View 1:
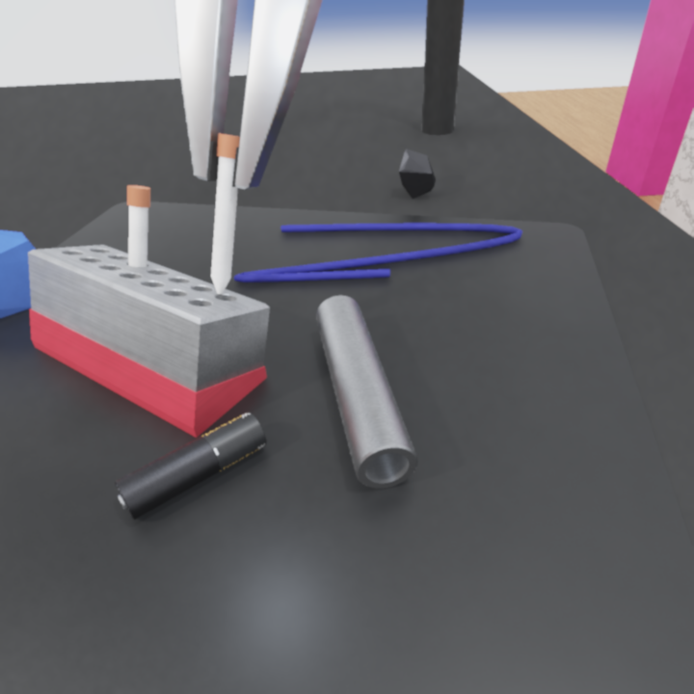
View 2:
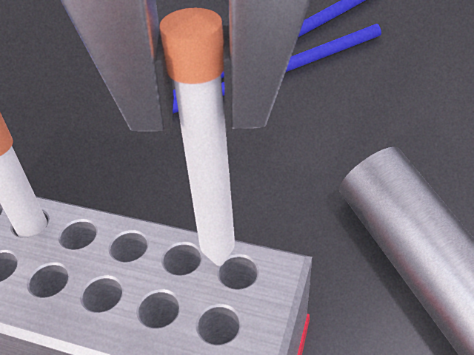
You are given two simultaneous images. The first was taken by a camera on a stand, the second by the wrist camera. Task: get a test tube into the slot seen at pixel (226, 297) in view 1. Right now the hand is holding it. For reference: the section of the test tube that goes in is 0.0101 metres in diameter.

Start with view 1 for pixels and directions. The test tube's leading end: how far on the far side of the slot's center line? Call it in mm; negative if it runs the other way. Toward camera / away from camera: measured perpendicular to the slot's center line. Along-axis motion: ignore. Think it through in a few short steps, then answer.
View 1: tip at (219, 293), slot at (226, 297)
View 2: tip at (219, 262), slot at (238, 271)
Let g be the gap along the axis, d the offset away from view 1's camera, and s the offset to the right in view 1
s ≈ -3.5 mm
In view 1 it looks 1.8 mm out along the axis: 0.96 g + 0.29 d = 1.8
In view 2 it looks 3.2 mm out along the axis: 0.57 g + 0.76 d + 0.32 s = 3.2
Solving: g = 0.2 mm, d = 5.5 mm
So: +5.5
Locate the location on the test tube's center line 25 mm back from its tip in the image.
(223, 247)
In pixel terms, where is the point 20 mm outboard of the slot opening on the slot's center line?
(229, 260)
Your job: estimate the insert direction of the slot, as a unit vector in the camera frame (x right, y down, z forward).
[-0.16, 0.92, 0.35]
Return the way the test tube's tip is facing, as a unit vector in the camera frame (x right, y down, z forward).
[-0.16, 0.92, 0.35]
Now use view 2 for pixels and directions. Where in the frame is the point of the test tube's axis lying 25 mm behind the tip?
(213, 207)
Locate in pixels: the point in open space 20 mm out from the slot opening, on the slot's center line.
(234, 229)
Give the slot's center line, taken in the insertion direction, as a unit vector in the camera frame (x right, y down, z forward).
[0.05, 0.70, 0.71]
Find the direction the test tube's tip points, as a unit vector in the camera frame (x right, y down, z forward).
[0.05, 0.70, 0.71]
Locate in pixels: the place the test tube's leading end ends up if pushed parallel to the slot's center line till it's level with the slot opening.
(219, 262)
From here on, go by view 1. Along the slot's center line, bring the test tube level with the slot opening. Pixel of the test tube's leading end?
(219, 293)
